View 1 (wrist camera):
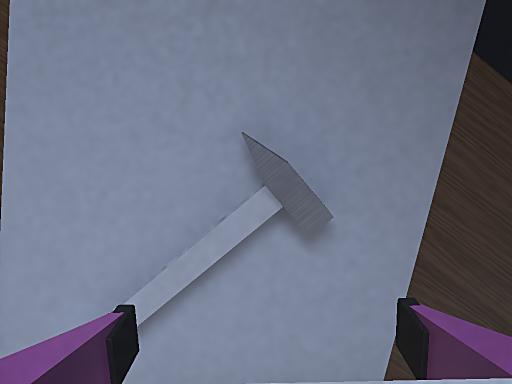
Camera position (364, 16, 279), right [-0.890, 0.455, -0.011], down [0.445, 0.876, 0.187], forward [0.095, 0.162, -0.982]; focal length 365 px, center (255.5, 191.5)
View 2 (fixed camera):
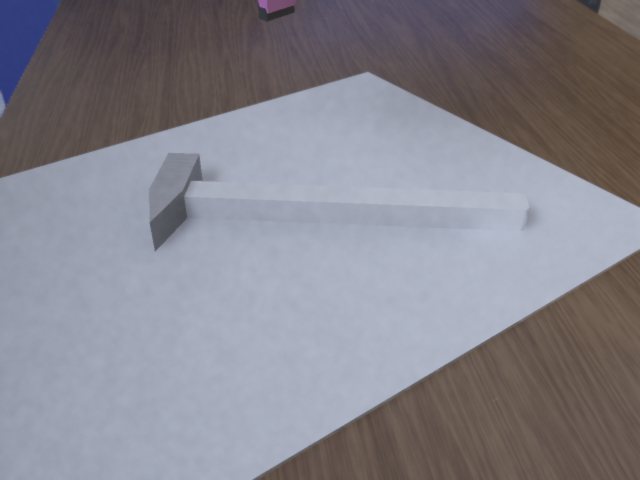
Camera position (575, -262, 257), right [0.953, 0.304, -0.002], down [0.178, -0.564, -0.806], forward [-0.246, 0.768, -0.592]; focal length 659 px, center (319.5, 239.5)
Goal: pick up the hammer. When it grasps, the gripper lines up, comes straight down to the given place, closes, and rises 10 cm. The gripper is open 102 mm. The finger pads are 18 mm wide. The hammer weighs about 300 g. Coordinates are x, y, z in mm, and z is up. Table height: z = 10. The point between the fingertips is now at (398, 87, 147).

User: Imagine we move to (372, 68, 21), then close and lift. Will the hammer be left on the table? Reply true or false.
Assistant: false

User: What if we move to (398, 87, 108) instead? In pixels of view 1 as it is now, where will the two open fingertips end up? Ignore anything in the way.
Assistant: (161, 285) and (365, 280)

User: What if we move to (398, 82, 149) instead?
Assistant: (129, 320) and (392, 313)

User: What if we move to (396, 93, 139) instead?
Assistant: (154, 327) and (398, 322)
